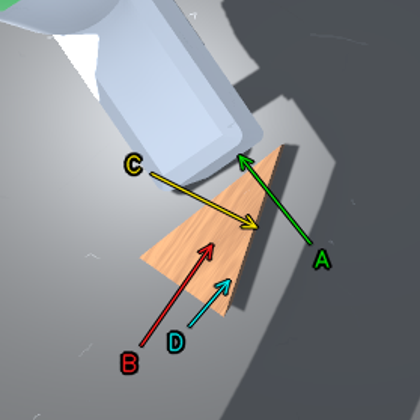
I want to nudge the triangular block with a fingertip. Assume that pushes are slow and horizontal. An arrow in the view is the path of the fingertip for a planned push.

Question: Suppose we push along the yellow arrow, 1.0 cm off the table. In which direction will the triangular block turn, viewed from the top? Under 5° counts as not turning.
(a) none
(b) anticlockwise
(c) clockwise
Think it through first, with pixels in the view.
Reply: The push goes from (151, 173) to (255, 226).
In the view, it goes mostly right.
The center of mass is at (218, 236).
The push's line passes above the center of mass.
Pushing right, above the center of mass, turns it clockwise.
Answer: c
